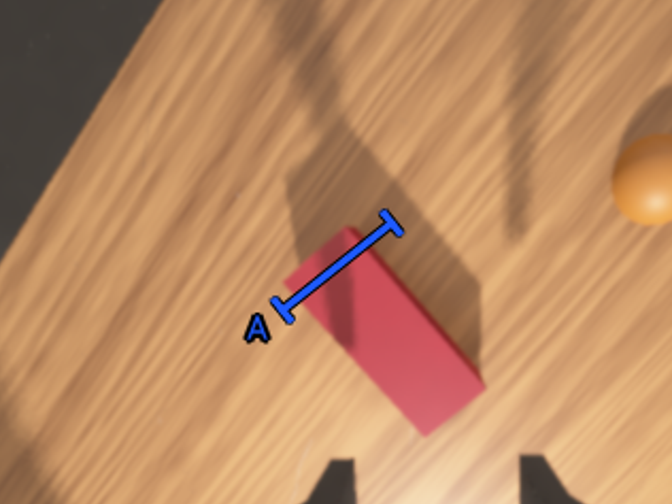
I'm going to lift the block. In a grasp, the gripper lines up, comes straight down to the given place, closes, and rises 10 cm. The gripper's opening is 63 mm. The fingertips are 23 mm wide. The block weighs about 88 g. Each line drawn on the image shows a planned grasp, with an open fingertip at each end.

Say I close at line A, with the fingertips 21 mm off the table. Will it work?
Yes.
